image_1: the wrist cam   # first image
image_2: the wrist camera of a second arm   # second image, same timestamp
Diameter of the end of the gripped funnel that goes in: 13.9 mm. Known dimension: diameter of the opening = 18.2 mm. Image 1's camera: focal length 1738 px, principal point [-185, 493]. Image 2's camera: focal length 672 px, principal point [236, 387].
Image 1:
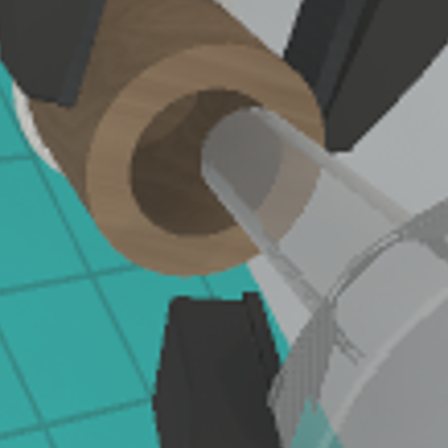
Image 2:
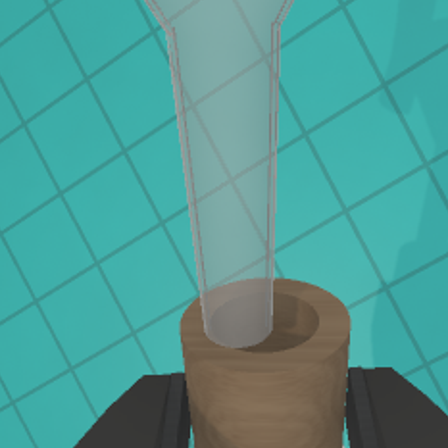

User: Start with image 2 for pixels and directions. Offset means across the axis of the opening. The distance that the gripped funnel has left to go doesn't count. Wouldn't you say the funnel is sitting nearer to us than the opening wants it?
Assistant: Yes
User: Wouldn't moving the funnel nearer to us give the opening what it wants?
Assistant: No
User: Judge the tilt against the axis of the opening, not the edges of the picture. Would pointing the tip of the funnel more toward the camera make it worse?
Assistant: No
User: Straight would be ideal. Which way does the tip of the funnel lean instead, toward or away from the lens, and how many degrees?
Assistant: Away from the lens, 2°
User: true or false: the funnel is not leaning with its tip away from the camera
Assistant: false
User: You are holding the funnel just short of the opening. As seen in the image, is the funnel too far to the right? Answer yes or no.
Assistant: No
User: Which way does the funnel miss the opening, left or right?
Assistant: left
